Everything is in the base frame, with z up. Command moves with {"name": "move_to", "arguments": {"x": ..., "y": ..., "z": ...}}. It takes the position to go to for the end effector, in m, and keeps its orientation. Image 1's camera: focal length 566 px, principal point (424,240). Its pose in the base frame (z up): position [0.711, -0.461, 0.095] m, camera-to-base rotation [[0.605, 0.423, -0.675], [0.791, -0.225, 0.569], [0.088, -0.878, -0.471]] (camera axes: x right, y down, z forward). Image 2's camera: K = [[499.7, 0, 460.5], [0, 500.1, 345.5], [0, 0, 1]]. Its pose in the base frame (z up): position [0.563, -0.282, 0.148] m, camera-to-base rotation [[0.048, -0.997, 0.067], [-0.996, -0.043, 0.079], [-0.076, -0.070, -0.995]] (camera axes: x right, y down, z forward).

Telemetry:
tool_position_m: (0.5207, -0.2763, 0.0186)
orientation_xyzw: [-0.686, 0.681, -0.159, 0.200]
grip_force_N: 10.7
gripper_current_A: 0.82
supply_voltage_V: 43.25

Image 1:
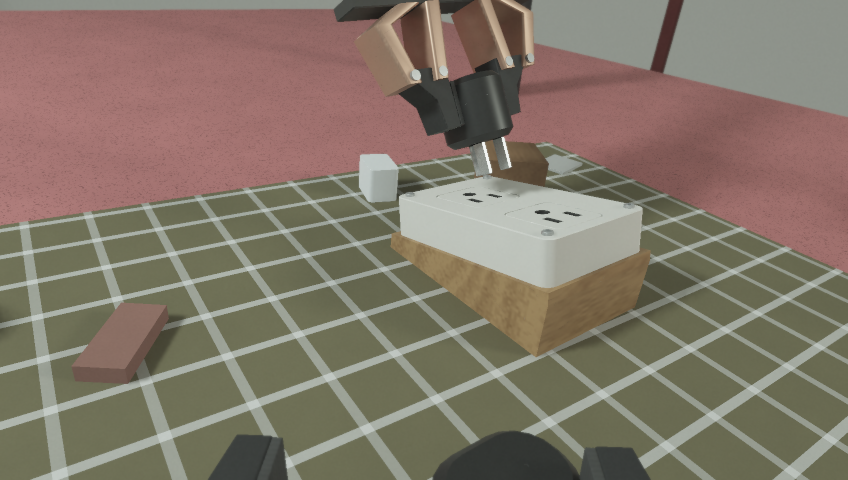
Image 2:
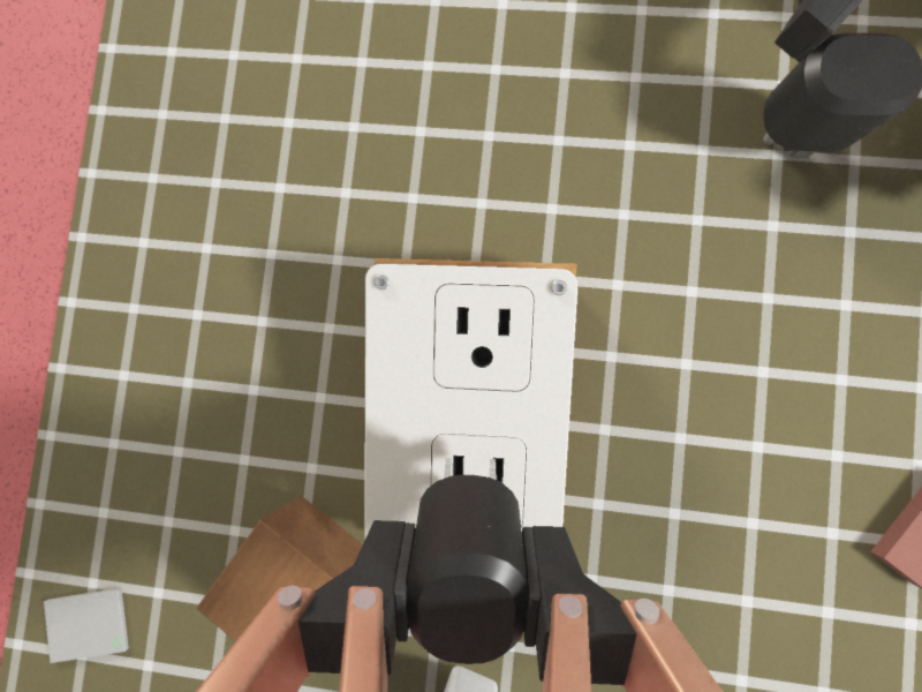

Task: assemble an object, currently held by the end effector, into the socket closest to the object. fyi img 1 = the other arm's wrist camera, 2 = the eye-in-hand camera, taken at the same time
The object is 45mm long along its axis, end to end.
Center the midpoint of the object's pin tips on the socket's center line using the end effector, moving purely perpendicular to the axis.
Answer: {"name": "move_to", "arguments": {"x": 0.5144, "y": -0.2781, "z": 0.0172}}
